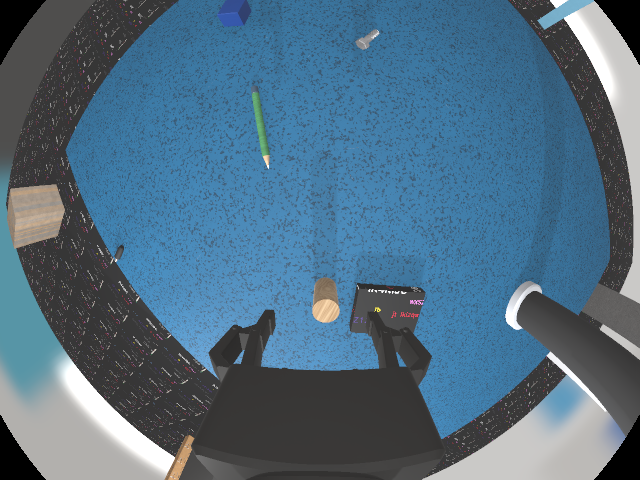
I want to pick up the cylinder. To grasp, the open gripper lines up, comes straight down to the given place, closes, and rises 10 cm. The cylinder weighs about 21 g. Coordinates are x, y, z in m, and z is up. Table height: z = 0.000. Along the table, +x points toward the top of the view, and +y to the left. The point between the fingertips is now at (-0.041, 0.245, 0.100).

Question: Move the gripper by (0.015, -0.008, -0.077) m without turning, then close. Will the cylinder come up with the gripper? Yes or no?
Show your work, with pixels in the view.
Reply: Open fingertips: (294, 270) and (362, 271)
Their height above the table: 0.023 m
Way in: clear.
Between the pads: nothing. They close 0.008 m to the side of it.
Answer: No
